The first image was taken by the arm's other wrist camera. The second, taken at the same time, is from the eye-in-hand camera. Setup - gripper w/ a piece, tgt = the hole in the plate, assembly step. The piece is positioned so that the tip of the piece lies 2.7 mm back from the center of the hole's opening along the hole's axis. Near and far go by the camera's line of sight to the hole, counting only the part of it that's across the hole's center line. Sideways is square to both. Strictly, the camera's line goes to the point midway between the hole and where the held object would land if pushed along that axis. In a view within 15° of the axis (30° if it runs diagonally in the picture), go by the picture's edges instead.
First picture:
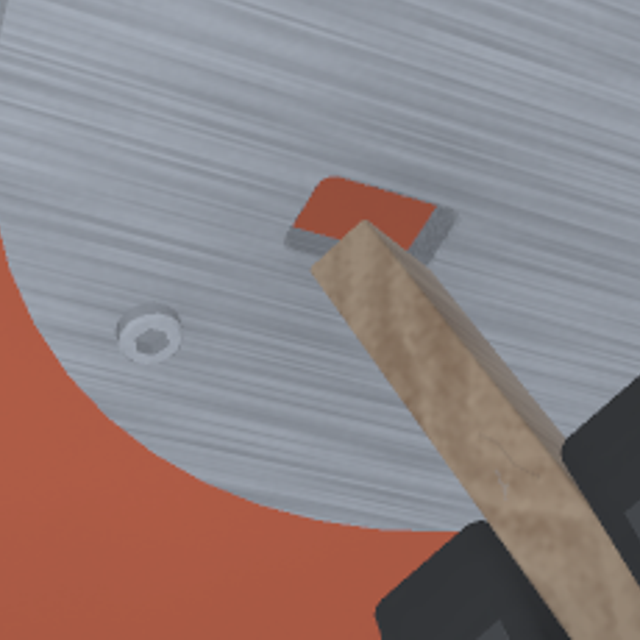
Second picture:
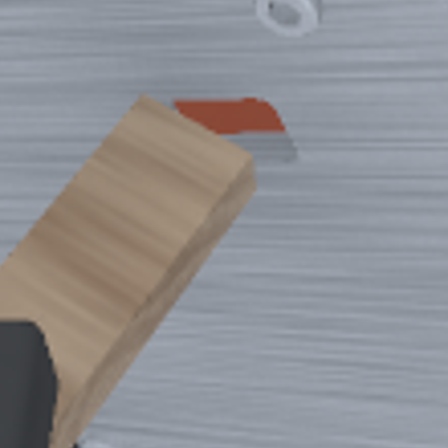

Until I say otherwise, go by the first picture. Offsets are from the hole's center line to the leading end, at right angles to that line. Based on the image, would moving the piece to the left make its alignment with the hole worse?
Yes
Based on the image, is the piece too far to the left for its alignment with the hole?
Yes
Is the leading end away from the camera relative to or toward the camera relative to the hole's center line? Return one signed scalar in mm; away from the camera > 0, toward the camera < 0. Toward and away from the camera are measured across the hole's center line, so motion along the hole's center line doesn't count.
+1.2
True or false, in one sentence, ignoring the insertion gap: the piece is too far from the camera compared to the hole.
True, it is too far from the camera.
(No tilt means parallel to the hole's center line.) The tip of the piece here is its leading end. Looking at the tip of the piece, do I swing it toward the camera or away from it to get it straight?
Away
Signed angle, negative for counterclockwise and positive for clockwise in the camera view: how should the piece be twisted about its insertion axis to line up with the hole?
-23.8°
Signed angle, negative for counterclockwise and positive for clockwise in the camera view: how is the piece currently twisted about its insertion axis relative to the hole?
23.8°
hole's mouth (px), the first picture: (372, 231)
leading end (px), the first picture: (372, 271)
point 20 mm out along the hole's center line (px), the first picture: (464, 419)
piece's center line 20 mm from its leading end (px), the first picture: (524, 472)
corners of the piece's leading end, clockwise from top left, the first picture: (307, 270), (364, 218), (433, 272), (379, 321)
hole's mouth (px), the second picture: (220, 132)
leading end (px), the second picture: (198, 142)
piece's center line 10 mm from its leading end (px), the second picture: (123, 240)
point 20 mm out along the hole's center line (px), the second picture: (114, 340)
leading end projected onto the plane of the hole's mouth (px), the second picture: (211, 117)
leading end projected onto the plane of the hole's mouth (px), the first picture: (361, 248)
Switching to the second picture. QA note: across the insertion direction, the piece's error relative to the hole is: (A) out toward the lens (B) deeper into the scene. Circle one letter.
A
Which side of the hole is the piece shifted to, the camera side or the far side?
The camera side, 1.4 mm.
